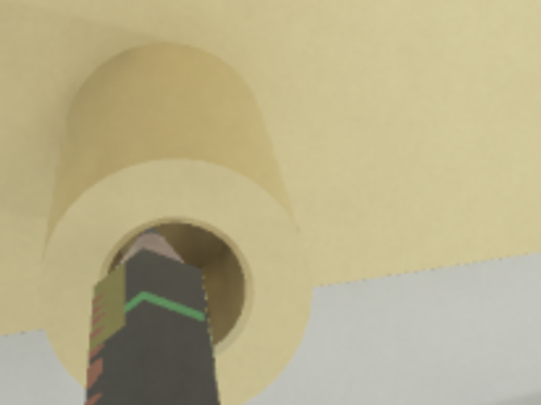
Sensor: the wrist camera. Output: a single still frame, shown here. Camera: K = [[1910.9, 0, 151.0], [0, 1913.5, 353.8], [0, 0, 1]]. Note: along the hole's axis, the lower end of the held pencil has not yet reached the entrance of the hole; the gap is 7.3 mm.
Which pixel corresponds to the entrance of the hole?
(175, 293)
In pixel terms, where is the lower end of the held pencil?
(150, 232)
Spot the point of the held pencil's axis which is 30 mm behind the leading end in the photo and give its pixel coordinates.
(153, 356)
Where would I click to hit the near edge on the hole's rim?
(171, 224)
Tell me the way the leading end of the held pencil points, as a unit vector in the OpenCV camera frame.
[-0.01, -0.31, 0.95]
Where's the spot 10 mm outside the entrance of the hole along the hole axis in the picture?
(178, 331)
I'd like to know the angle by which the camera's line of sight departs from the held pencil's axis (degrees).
15°
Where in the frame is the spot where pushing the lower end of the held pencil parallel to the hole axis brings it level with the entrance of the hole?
(149, 209)
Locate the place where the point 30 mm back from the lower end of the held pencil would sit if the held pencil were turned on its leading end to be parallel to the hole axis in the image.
(154, 358)
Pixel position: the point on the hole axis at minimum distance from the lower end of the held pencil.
(177, 320)
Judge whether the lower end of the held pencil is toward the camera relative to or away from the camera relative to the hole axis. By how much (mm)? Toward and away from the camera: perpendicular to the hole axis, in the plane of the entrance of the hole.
Toward, 7.1 mm
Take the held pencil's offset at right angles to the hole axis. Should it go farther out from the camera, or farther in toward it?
Farther out from the camera, 7.1 mm.
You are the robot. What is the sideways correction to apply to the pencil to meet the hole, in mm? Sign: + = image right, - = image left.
+1.7 mm
